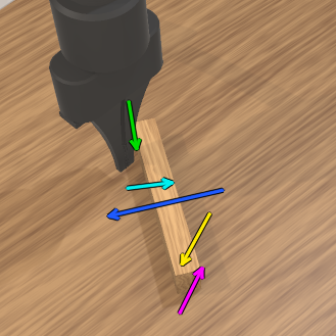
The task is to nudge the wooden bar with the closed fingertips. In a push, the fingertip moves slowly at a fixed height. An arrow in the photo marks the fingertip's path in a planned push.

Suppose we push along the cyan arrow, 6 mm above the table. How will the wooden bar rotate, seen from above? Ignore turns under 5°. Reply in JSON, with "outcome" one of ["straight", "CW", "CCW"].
{"outcome": "CW"}
